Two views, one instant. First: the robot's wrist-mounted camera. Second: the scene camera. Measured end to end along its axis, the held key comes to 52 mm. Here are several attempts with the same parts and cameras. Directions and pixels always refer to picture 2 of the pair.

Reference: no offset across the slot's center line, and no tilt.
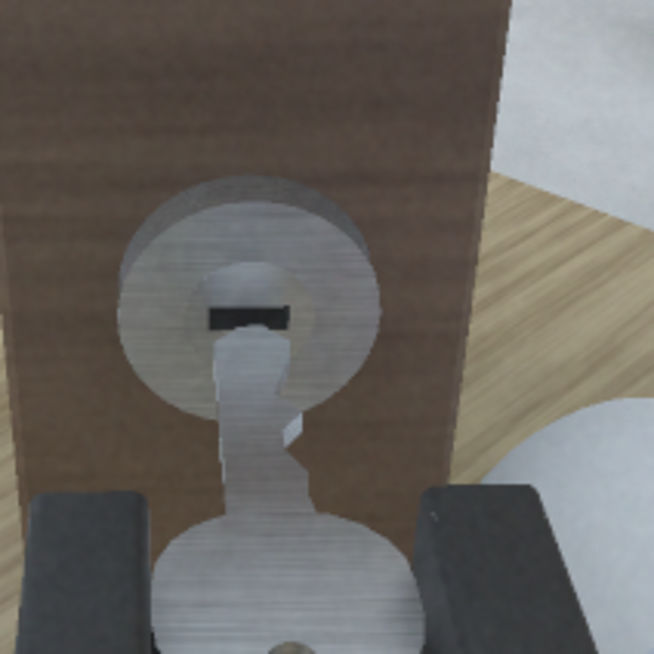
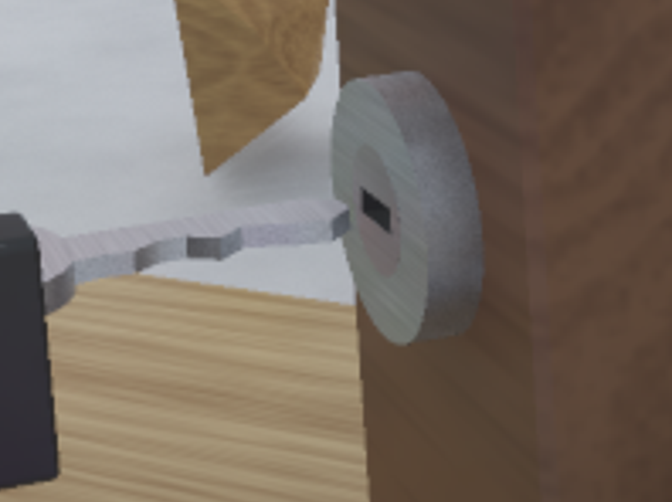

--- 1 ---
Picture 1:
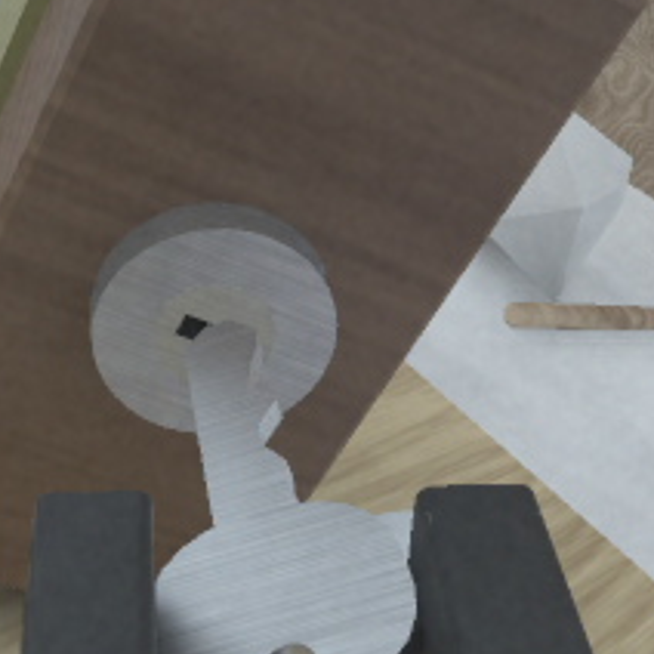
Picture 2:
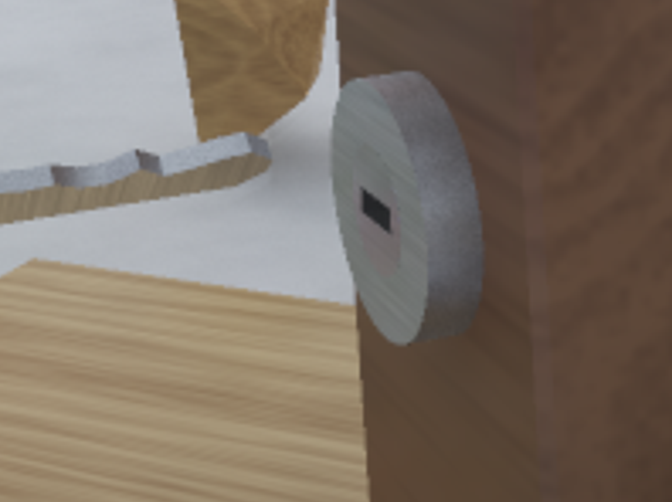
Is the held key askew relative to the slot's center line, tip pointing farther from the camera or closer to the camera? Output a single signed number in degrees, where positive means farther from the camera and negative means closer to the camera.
2
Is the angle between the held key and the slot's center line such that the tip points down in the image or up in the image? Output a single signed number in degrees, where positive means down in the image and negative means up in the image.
0
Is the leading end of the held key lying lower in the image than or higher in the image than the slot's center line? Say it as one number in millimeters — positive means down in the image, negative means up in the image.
-7.5
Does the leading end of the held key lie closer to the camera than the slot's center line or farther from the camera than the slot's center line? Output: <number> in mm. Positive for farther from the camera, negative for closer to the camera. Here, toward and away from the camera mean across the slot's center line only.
1.2
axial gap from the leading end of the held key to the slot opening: 10.5 mm
